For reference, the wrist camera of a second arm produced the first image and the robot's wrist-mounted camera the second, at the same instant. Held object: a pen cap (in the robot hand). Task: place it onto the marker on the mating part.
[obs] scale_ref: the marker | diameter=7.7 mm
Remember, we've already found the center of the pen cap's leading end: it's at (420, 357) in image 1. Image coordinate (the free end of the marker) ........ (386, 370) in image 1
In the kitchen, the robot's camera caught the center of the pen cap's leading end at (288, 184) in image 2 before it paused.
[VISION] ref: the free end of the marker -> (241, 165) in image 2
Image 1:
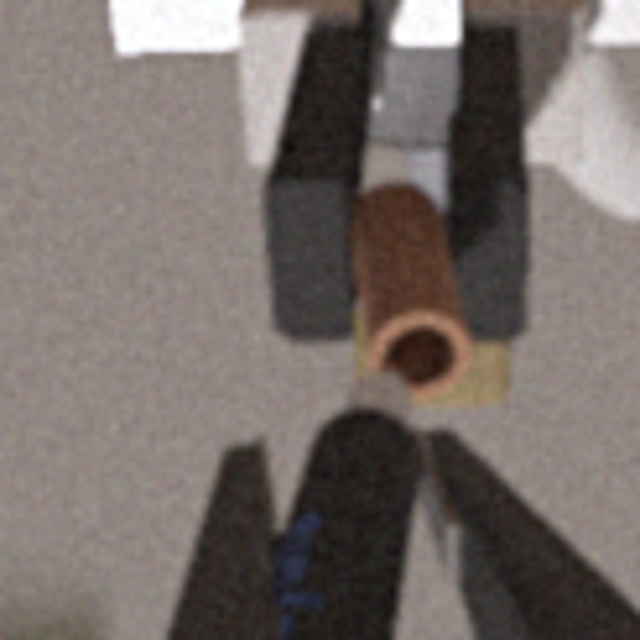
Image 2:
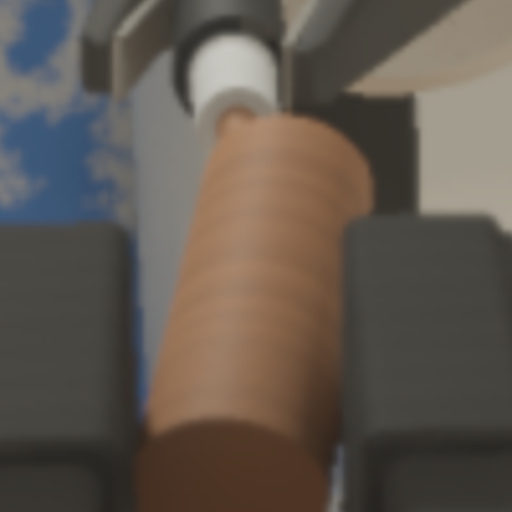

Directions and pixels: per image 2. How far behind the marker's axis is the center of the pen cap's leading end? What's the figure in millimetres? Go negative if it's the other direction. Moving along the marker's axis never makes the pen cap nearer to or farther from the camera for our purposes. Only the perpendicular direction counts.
-1.7

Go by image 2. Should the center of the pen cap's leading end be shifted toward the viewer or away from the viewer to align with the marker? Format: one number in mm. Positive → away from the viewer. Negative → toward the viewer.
1.7

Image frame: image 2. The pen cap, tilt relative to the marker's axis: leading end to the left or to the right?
right

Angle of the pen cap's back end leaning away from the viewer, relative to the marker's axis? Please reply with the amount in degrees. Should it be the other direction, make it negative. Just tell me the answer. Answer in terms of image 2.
15

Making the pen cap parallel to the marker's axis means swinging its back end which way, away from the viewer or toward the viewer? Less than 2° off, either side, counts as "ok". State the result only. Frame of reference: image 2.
toward

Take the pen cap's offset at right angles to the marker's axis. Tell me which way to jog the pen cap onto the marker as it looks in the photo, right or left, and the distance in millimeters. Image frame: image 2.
Left, 3.4 millimeters

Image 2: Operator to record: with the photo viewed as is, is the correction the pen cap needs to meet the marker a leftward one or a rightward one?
Leftward

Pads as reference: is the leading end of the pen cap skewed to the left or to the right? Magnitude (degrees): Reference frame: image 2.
right, 8°

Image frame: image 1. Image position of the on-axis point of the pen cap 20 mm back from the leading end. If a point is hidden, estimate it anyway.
(404, 269)

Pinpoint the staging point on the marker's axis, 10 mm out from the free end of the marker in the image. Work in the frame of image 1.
(393, 342)

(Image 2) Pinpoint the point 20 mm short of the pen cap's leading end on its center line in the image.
(255, 357)

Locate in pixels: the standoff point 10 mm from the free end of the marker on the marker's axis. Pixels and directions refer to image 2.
(245, 209)

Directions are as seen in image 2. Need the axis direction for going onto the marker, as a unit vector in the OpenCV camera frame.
[-0.03, -0.25, 0.97]

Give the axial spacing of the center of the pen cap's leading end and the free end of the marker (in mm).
10.4 mm

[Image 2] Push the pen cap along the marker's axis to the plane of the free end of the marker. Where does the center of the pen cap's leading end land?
(281, 140)

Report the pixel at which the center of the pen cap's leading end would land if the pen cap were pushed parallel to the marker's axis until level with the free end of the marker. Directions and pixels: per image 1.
(414, 387)
